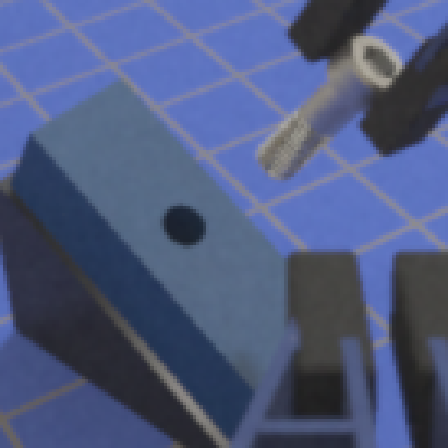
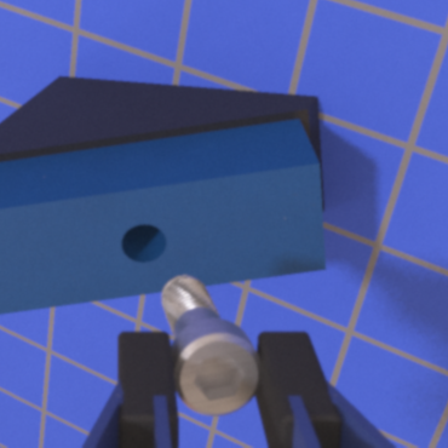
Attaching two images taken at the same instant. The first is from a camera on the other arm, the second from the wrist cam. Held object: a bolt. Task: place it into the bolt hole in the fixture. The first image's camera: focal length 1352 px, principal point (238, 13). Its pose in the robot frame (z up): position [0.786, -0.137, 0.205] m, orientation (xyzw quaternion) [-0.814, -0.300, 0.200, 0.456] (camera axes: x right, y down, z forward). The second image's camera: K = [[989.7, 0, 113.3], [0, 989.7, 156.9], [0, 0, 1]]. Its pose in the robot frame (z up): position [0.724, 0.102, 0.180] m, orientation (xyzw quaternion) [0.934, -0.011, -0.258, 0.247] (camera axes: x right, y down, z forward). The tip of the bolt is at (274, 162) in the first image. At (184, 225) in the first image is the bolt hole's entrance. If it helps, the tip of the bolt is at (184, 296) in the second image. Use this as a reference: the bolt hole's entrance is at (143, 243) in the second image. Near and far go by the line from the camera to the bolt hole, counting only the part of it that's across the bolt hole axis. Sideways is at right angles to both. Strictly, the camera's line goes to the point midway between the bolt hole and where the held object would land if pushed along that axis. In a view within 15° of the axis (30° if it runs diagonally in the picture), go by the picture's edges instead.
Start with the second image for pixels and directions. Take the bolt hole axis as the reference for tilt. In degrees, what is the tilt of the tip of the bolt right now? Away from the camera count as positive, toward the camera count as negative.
+14°
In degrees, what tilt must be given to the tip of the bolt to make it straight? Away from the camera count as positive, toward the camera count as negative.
-14°
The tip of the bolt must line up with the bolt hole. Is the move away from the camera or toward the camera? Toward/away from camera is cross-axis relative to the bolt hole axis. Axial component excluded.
Away
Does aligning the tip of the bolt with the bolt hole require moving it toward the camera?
No
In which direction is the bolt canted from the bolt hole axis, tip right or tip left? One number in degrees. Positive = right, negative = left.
-5
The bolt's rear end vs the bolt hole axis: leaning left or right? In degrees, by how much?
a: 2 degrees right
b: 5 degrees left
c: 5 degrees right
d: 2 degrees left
c
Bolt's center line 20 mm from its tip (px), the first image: (340, 99)
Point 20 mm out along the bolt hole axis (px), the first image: (217, 172)
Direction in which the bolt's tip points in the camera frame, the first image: [-0.54, 0.60, 0.59]
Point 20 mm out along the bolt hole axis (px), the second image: (149, 304)
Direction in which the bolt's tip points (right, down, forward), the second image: [-0.09, -0.22, 0.97]
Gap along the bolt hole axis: 26.9 mm
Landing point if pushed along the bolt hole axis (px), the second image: (171, 214)
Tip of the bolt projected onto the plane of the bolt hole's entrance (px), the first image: (225, 234)
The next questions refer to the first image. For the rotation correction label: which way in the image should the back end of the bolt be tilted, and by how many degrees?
Left, 9°
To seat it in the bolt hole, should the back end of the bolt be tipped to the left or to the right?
left
